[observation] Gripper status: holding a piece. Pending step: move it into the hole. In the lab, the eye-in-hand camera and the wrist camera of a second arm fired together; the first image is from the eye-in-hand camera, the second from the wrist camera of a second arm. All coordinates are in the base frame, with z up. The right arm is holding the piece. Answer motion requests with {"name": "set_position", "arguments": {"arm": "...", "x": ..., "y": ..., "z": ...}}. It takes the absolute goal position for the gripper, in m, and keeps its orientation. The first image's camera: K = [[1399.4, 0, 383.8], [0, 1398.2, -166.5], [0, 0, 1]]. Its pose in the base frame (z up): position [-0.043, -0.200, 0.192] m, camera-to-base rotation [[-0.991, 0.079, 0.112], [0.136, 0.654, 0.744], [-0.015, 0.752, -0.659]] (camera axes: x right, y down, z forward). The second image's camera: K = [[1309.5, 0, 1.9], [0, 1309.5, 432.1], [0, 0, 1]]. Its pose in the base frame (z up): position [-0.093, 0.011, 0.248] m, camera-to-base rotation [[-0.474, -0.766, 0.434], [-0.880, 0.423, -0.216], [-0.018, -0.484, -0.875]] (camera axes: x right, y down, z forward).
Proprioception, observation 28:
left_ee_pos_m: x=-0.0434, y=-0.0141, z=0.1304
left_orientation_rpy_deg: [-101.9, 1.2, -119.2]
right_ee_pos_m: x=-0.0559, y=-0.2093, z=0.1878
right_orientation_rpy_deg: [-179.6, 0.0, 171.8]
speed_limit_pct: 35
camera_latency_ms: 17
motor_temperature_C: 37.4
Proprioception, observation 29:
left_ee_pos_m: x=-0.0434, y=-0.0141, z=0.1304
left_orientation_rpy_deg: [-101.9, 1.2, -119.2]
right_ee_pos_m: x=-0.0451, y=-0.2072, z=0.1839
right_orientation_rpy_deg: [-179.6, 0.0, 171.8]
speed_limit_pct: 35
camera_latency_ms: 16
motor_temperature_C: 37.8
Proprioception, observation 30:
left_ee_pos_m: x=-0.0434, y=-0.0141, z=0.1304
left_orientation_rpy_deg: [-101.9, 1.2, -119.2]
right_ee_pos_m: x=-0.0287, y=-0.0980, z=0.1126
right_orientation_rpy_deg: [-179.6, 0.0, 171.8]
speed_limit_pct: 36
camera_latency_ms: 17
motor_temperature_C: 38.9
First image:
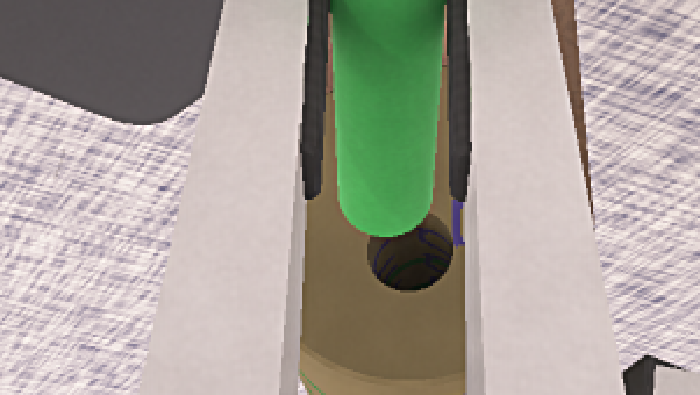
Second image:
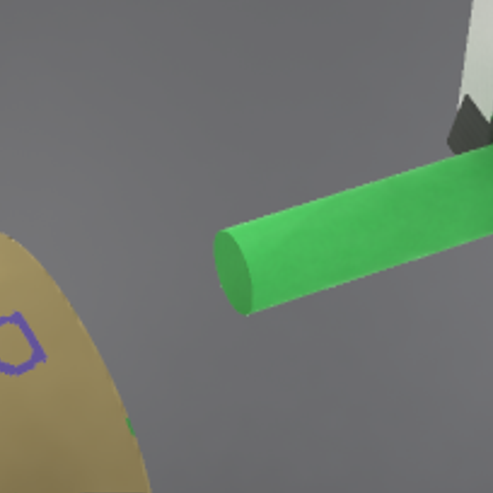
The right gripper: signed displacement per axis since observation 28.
x=0.0272, y=0.1113, z=-0.0752
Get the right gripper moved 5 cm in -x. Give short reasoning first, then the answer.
Now at x=-0.0287, y=-0.0980, z=0.1126
Move by x=-0.0500, y=0.0000, z=0.0000
x: -0.0287 - 0.0500 = -0.0787
y: -0.0980 + 0.0000 = -0.0980
z: 0.1126 + 0.0000 = 0.1126
So: {"name": "set_position", "arguments": {"arm": "right", "x": -0.0787, "y": -0.0980, "z": 0.1126}}
